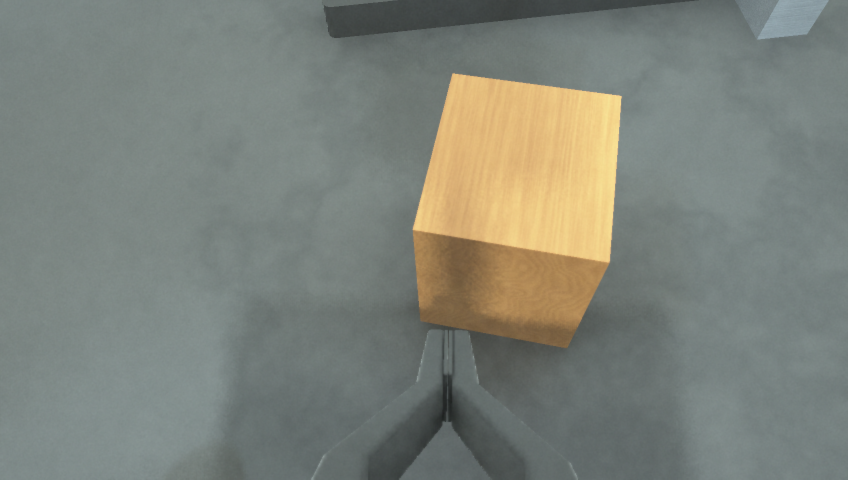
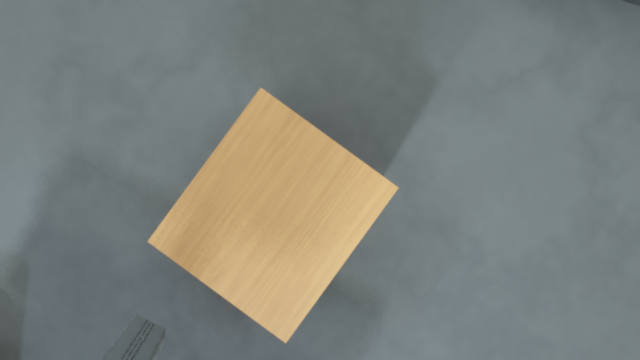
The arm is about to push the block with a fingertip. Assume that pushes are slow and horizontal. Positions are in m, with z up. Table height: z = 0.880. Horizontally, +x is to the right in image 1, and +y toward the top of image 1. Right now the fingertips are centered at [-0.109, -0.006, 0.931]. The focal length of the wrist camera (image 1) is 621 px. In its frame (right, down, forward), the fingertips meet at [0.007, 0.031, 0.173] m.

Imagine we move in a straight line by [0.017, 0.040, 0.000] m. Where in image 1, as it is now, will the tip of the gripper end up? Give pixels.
[500, 228]

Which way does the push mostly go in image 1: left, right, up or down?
up

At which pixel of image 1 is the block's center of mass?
[512, 217]

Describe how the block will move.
It slides along with almost no turn.
